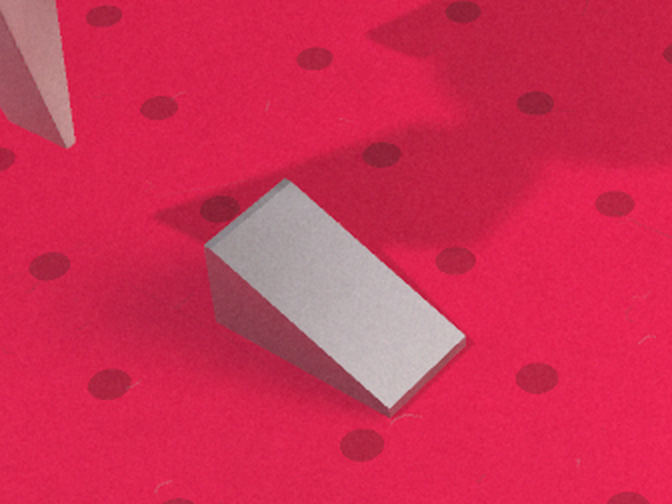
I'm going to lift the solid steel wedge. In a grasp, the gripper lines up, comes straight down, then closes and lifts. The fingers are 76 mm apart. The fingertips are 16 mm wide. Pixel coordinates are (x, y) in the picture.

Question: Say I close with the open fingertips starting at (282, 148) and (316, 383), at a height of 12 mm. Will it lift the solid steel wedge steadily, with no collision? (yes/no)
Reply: no
